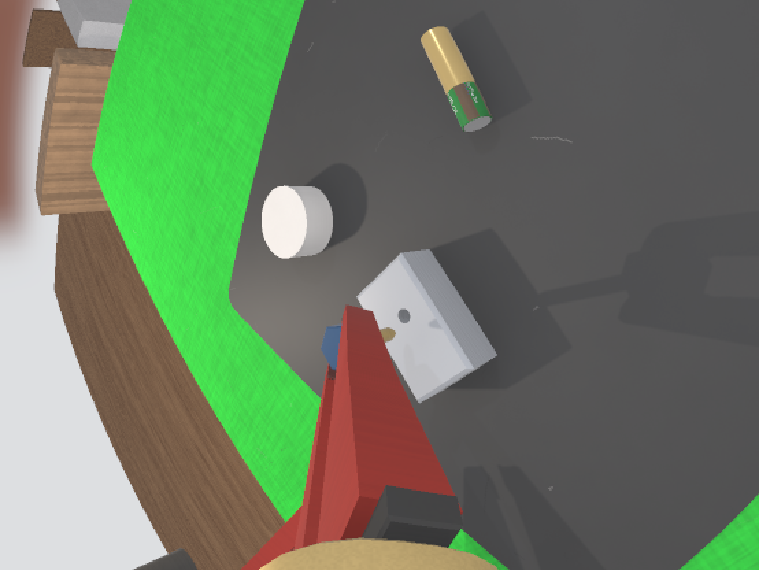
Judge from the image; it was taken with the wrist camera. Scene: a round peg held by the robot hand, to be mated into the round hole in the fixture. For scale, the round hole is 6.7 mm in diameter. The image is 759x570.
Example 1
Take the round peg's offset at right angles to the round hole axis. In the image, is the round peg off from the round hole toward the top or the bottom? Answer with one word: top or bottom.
bottom
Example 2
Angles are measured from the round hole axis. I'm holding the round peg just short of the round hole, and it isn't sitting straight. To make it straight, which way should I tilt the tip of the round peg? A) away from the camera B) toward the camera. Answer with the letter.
B
